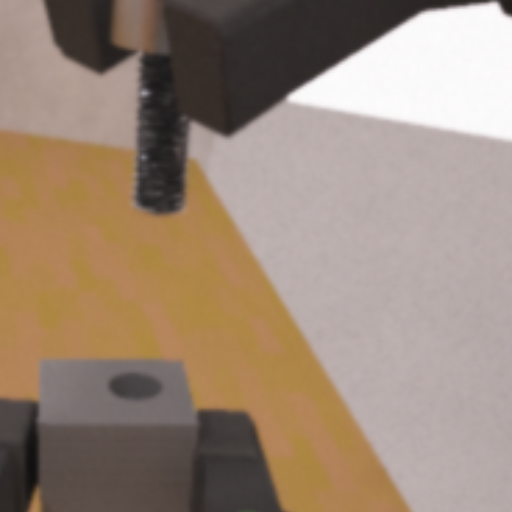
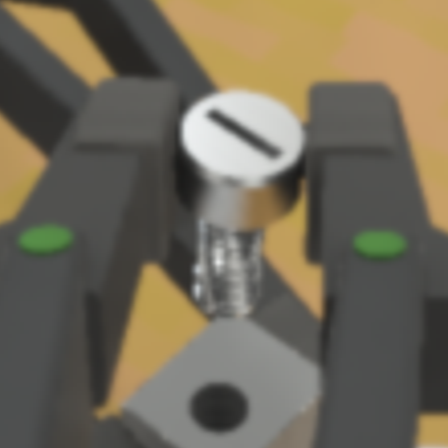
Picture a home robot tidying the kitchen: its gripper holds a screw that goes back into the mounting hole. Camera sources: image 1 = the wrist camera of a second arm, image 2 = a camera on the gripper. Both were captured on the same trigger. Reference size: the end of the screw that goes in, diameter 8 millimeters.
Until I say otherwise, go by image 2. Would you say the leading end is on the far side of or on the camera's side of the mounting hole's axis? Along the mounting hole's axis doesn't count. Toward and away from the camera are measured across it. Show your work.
Image 2: leading end at (226, 295), mounting hole at (219, 407)
Image 1: leading end at (158, 207), mounting hole at (135, 386)
Let g be the gap along the axis, d the offset away from image 2's camera, and s the offset to the right in image 2
s ≈ -0.6 mm
In image 2 it looks 14.2 mm out along the axis: 0.55 g + 0.83 d = 14.2
In image 1 it looks 25.9 mm out along the axis: 0.87 g - 0.32 d + 0.37 s = 25.9
Solving: g = 29.2 mm, d = -2.2 mm
=> Camera's side
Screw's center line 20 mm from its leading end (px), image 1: (167, 56)
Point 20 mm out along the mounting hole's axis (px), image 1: (141, 268)
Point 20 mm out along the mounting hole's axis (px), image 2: (228, 324)
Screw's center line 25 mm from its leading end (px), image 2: (240, 161)
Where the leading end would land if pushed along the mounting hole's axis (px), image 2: (213, 419)
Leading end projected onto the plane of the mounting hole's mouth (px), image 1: (148, 383)
